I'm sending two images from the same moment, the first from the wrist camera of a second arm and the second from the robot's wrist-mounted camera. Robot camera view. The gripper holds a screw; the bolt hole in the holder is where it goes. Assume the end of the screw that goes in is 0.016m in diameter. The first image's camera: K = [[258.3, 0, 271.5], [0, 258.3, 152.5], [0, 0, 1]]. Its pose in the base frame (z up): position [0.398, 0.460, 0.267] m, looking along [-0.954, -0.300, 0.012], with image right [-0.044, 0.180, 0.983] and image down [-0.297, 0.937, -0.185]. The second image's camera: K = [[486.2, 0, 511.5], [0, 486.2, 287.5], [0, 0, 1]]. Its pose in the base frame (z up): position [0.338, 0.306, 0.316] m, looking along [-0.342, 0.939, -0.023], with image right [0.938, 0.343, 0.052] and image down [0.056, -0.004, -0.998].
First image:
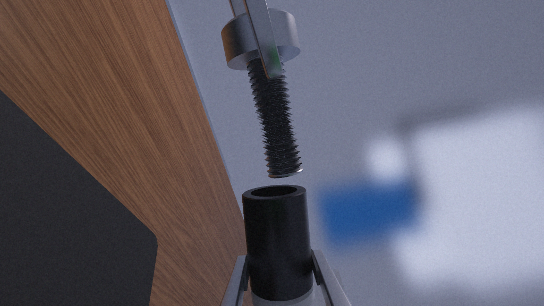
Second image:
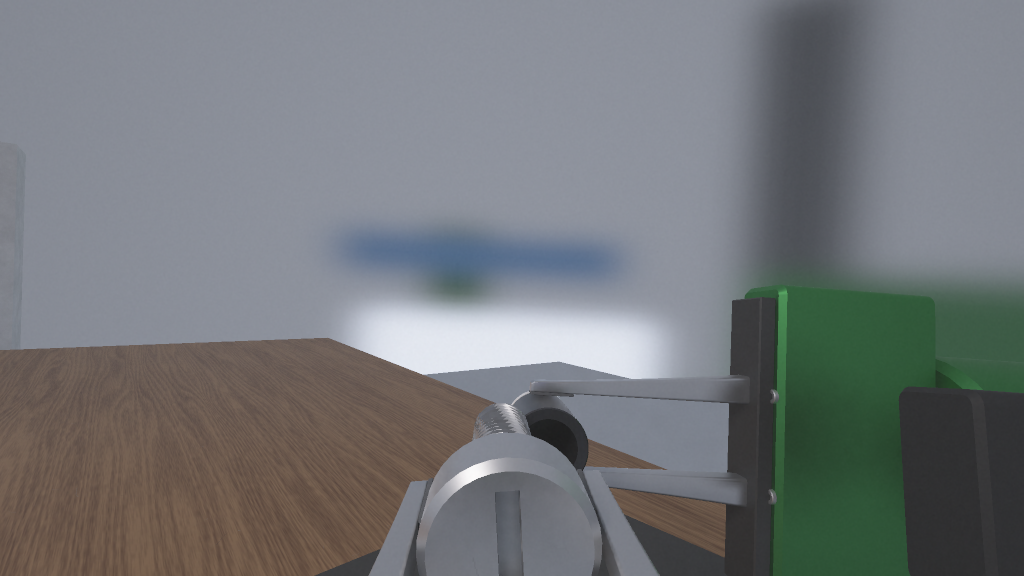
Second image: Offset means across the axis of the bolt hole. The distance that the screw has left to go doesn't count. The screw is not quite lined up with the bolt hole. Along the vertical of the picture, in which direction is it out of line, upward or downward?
Upward
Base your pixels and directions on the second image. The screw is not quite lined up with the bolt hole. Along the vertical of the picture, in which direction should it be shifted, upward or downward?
Downward
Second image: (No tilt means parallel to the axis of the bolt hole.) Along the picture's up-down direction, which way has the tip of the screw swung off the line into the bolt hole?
Upward
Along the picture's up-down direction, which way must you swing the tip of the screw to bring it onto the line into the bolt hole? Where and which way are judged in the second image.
Downward
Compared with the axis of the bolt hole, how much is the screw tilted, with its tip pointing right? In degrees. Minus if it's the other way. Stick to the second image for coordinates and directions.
-1
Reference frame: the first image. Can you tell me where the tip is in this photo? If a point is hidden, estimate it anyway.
(286, 173)
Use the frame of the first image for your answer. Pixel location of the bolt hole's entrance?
(273, 191)
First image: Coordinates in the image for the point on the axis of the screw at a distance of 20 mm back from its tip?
(277, 127)
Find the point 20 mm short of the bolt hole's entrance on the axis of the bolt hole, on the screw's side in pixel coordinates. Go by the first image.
(269, 137)
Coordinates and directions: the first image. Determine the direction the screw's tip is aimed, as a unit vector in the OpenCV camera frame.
[0.19, 0.98, 0.09]
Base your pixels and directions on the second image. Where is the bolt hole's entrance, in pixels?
(548, 449)
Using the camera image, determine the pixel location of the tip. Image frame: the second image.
(500, 428)
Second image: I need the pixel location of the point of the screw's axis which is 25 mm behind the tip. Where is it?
(503, 463)
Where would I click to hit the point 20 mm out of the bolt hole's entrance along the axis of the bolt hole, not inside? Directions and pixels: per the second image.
(556, 469)
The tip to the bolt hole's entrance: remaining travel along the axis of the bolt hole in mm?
3.9 mm
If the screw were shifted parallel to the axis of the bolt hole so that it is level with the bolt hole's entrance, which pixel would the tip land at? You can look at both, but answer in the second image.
(500, 426)
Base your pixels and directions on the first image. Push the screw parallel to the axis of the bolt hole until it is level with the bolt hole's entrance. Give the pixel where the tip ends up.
(286, 182)
